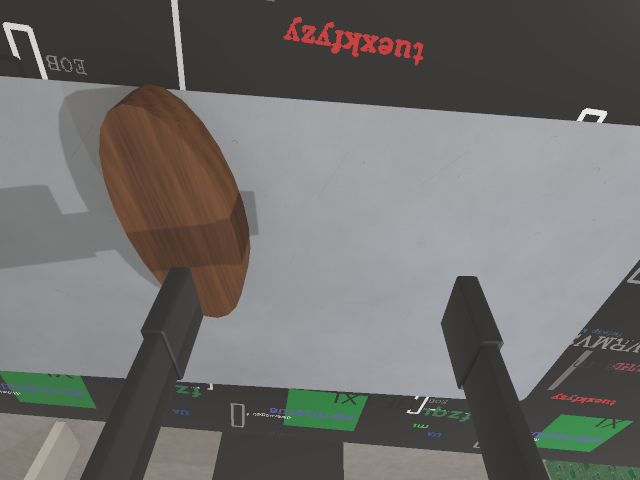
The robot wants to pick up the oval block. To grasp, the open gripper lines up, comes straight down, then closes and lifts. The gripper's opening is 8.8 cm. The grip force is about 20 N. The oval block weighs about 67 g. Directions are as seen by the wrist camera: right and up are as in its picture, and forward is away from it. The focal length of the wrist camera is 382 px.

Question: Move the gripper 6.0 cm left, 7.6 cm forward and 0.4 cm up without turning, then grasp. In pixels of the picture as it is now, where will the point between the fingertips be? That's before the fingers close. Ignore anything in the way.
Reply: (212, 268)

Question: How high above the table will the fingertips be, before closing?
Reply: 1.0 cm

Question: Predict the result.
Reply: It's held firmly, and lifts cleanly.
